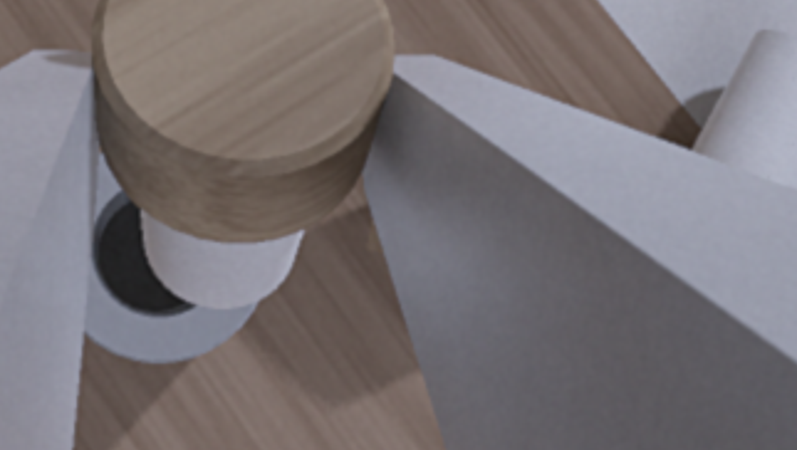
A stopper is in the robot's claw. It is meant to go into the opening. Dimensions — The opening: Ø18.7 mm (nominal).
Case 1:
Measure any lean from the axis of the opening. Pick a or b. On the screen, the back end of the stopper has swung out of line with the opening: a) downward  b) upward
b
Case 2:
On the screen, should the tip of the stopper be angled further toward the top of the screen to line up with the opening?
Yes
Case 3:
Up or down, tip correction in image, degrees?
Up 21°
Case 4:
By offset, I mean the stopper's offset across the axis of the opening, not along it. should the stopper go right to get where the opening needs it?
no
